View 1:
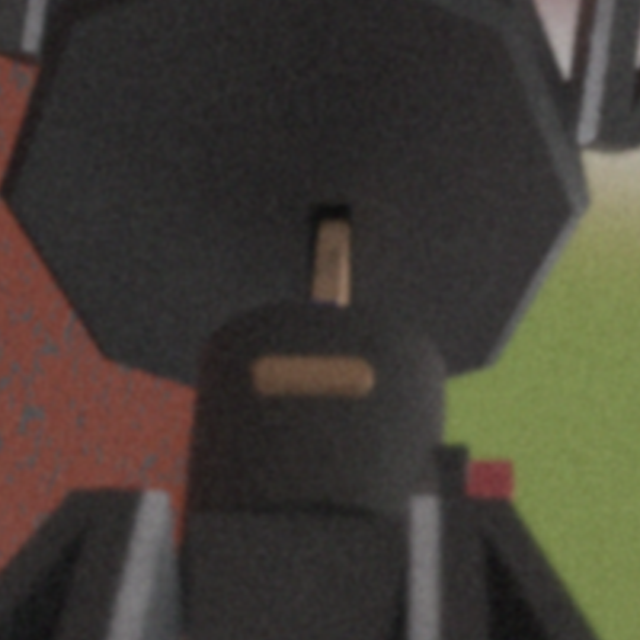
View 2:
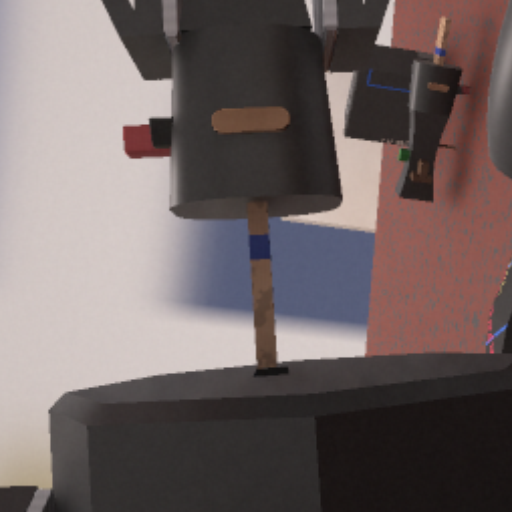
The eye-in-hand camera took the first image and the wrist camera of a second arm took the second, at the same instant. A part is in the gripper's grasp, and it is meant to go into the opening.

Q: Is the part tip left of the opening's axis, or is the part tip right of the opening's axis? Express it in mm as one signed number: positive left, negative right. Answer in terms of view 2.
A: 0
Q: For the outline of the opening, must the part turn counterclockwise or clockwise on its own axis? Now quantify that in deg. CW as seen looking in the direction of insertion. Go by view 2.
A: 0°
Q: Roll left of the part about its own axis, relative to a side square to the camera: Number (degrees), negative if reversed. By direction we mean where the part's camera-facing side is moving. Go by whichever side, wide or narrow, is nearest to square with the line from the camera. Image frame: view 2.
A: 1
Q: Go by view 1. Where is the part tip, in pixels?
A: (335, 275)
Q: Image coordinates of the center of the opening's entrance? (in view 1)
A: (330, 267)
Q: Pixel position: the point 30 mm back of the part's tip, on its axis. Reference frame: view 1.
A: (302, 611)
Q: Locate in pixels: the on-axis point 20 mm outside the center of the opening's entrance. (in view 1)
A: (312, 464)
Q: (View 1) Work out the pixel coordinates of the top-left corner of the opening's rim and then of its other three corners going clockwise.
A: (307, 202), (351, 203), (352, 328), (311, 328)
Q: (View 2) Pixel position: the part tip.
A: (267, 364)
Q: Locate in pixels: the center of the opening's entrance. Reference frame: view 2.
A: (271, 371)
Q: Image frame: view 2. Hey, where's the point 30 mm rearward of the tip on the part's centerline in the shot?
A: (247, 42)
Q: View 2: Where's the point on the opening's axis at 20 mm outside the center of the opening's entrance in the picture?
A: (257, 154)
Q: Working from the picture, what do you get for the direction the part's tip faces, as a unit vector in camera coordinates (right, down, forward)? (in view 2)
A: [0.07, 1.00, -0.06]
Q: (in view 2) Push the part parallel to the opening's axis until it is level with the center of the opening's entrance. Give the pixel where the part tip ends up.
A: (268, 371)
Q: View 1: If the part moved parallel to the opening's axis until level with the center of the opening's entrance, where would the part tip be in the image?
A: (335, 270)
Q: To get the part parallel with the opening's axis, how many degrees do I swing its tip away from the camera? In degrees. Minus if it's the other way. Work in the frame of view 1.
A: 0
